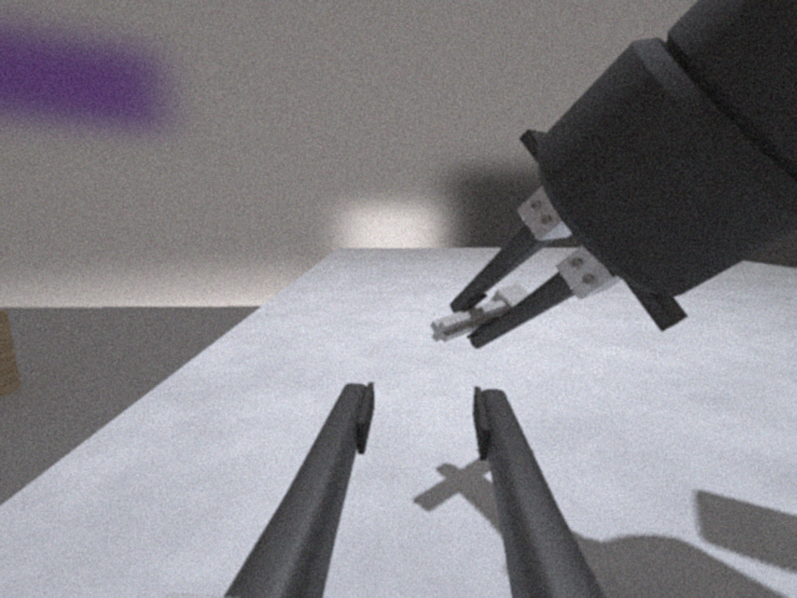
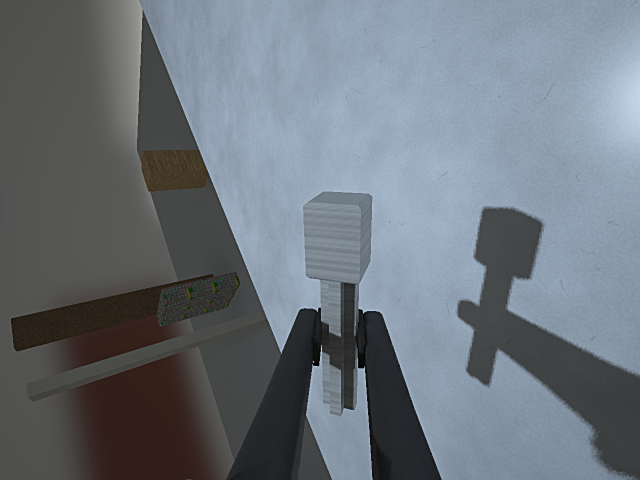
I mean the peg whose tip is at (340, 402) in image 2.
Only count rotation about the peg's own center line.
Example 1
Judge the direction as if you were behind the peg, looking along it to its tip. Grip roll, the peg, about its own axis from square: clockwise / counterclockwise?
Clockwise
